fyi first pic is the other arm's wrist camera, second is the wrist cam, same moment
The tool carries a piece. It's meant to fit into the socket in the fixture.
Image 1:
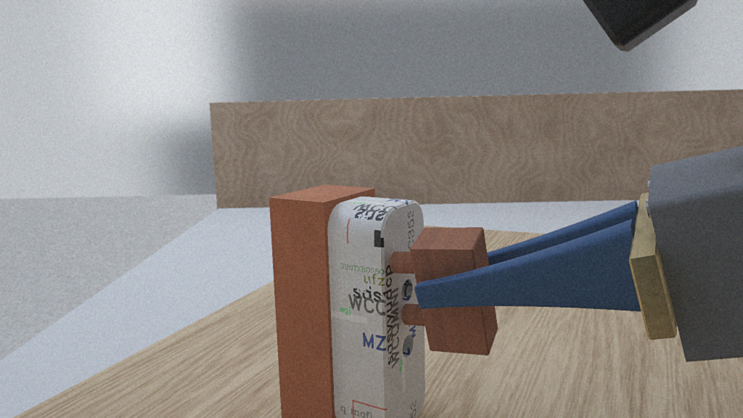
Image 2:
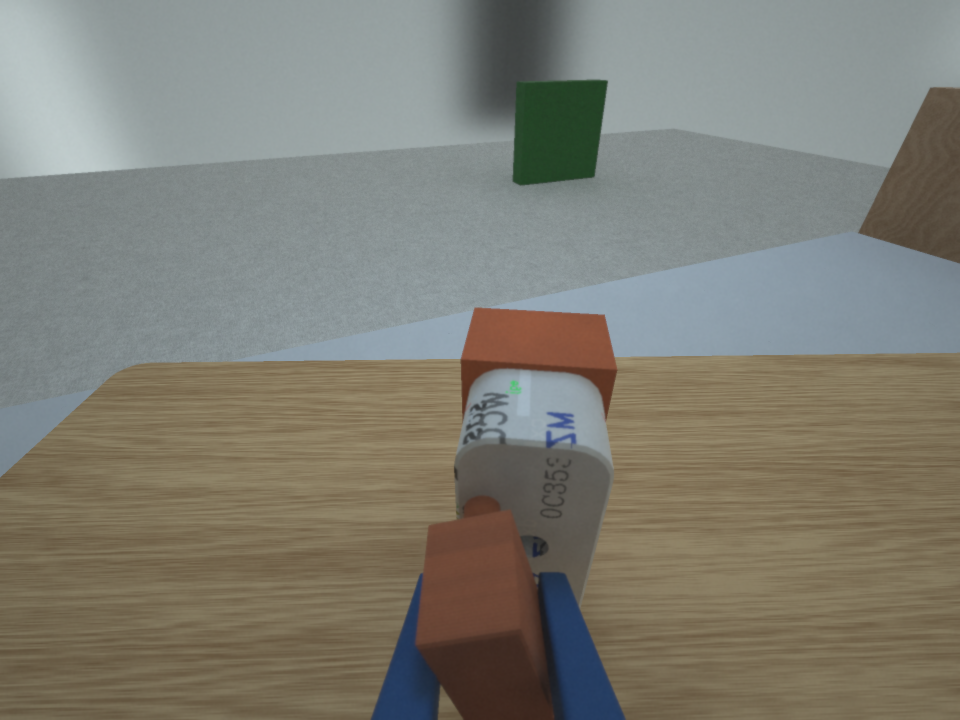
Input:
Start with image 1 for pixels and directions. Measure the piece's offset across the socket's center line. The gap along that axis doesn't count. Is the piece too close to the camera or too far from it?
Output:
Too close
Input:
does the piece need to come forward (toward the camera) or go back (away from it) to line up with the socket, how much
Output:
back, 12.3 mm
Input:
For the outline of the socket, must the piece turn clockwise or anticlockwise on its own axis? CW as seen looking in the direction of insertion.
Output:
clockwise
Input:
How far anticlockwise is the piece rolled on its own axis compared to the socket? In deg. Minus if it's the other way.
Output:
+15
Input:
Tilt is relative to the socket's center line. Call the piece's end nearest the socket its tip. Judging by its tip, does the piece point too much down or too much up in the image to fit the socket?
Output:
down
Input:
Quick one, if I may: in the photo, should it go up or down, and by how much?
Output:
Down, 9.8 mm
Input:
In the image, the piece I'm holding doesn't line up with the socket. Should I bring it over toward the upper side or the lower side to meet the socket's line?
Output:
lower
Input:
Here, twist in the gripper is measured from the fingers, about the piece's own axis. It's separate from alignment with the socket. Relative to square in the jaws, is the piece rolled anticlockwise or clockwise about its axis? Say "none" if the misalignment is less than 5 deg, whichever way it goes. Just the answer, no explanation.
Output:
anticlockwise
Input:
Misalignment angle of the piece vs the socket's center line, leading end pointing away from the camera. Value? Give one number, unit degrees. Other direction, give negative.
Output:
-5
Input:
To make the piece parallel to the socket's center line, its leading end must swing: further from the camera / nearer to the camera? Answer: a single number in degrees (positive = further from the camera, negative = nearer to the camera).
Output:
+5
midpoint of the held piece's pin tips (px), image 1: [399, 288]
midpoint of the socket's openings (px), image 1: [407, 318]
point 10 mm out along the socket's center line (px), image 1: [432, 323]
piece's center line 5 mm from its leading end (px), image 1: [412, 289]
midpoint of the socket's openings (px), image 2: [526, 572]
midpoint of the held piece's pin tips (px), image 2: [494, 538]
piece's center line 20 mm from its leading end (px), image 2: [498, 634]
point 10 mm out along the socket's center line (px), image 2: [525, 616]
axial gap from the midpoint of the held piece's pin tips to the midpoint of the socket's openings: 1.0 mm
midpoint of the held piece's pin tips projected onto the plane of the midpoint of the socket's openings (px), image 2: [495, 534]
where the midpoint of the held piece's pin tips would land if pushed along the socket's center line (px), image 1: [396, 288]
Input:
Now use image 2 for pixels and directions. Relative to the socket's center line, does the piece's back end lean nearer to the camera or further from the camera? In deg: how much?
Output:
4 deg nearer
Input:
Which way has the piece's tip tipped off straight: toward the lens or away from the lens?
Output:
Away from the lens, by 4°.
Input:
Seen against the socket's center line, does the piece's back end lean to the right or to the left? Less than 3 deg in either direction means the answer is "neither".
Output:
right
